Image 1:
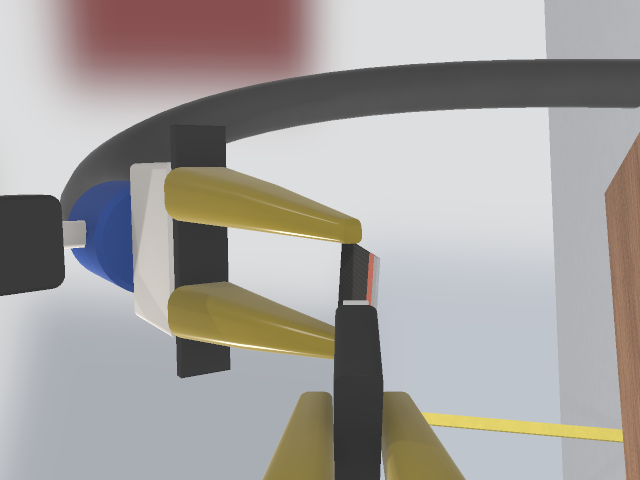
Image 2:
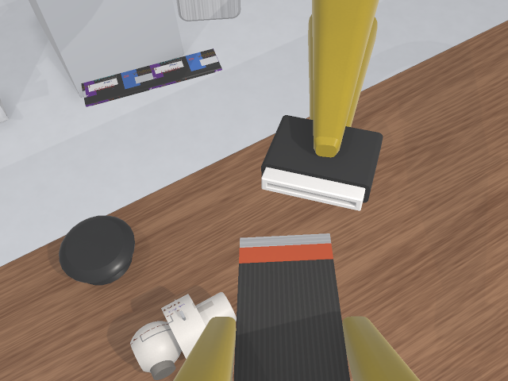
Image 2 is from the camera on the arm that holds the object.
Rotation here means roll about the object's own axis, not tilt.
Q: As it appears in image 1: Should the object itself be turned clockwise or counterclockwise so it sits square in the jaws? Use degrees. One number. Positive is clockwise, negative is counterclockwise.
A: -3.8

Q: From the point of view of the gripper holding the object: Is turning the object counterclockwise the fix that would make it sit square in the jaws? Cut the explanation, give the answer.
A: no
